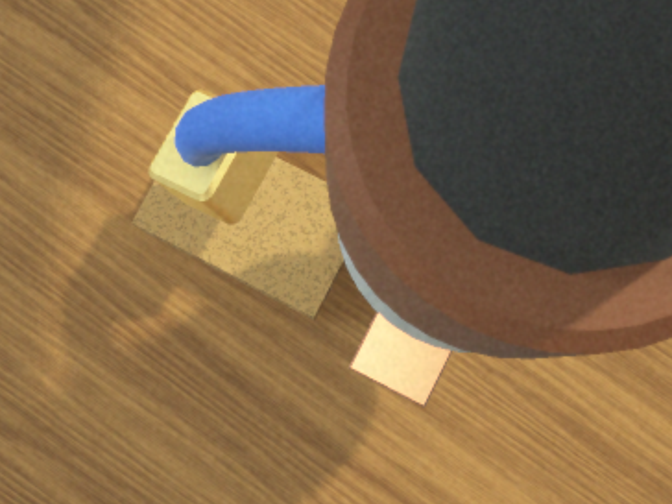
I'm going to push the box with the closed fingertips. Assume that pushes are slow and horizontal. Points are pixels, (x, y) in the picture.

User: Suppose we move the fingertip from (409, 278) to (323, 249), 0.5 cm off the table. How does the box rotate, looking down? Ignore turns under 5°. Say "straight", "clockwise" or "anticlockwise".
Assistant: straight
